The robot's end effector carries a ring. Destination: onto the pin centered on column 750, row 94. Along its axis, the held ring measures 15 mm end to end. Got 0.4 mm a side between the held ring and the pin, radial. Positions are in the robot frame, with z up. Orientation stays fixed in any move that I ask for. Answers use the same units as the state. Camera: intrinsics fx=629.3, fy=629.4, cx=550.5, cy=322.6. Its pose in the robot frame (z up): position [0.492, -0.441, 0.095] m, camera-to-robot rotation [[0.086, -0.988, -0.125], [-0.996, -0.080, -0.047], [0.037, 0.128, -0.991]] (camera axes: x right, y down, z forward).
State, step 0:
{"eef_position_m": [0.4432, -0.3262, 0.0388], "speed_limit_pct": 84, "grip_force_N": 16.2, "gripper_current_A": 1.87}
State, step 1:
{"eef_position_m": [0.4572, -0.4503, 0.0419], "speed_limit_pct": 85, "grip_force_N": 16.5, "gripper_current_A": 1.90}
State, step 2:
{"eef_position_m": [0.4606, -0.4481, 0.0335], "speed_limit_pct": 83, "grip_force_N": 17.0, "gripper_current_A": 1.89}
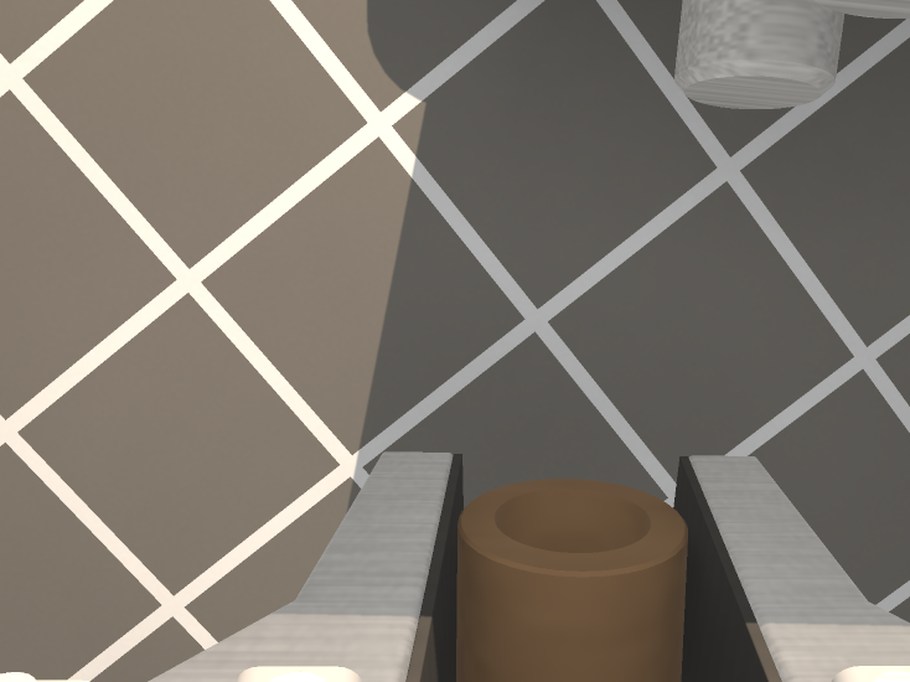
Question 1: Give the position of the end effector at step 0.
[0.4432, -0.3262, 0.0388]
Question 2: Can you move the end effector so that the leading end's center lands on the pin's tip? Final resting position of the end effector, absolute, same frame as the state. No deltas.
[0.5006, -0.4609, 0.0310]
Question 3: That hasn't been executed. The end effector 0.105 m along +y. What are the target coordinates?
[0.4606, -0.3431, 0.0335]
